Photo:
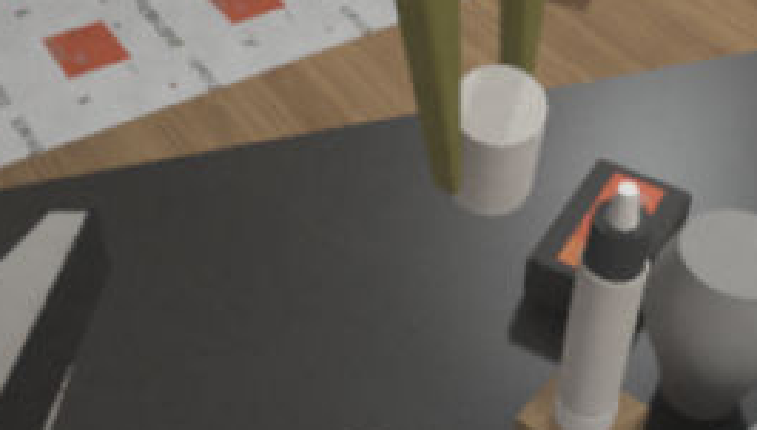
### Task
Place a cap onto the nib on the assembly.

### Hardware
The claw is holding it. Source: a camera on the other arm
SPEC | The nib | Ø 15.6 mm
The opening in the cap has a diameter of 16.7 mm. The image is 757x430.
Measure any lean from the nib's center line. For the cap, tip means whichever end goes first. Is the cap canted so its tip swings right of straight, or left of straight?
Left

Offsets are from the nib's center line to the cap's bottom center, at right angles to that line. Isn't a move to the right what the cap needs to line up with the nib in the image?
Yes

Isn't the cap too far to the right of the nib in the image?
No

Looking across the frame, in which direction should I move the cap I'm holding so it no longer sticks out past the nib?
To the right.

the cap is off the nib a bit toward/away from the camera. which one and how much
toward, 8 mm

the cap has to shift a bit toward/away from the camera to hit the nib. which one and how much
away, 8 mm

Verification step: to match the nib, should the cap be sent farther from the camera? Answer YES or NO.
YES

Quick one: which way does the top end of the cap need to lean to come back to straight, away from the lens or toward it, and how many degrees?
Away from the lens, 18°

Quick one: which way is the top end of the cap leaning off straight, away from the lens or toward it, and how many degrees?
Toward the lens, 18°

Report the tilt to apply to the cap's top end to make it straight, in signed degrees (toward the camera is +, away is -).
-18°
